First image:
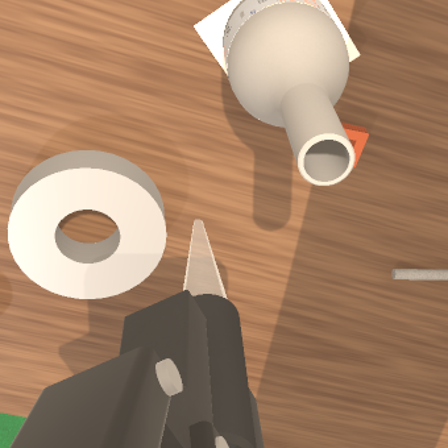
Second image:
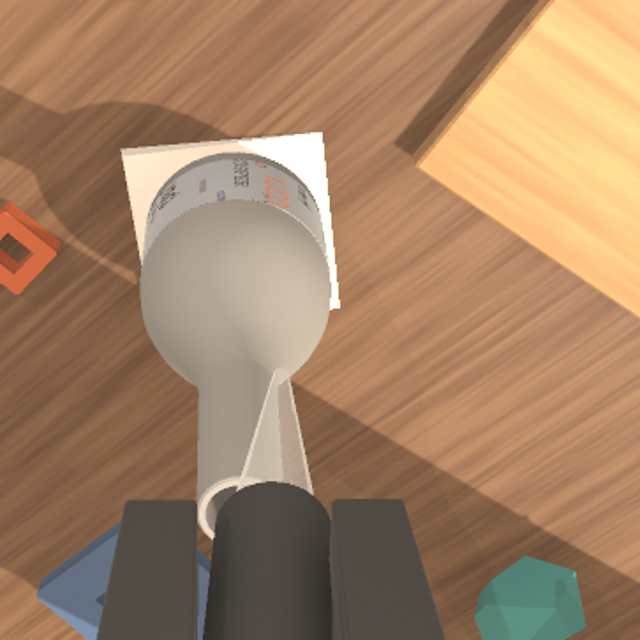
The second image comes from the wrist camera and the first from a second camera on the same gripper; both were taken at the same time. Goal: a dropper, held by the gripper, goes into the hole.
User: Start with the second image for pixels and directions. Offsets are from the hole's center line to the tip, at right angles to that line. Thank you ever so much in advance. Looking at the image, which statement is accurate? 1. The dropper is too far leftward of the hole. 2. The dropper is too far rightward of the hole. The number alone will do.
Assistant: 2
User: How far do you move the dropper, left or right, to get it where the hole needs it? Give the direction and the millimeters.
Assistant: 6.6 mm left
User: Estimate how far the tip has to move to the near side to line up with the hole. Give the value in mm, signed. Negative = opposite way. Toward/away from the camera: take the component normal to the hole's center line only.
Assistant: -31.1
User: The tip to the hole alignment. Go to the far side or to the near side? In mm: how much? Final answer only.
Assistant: Far side, 31.1 mm
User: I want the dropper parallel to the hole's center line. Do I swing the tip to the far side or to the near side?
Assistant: Near side
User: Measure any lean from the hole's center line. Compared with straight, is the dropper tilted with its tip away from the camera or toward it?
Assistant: It's tilted with its tip away from the camera.
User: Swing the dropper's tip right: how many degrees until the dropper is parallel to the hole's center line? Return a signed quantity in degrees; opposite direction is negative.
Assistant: -3.6
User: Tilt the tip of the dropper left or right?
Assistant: Left
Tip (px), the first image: [198, 222]
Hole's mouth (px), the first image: [326, 160]
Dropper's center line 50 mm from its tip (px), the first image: [209, 374]
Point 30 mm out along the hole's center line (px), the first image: [351, 222]
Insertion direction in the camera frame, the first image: [-0.01, -0.51, 0.86]
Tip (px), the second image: [281, 374]
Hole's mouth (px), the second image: [240, 514]
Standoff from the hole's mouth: 11.2 mm
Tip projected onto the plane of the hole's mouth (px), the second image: [278, 333]
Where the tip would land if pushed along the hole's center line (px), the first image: [196, 200]
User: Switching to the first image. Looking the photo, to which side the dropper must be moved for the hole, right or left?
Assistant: Right
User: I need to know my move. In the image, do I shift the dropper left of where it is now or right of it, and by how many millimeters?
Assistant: Right of it, 31.7 mm
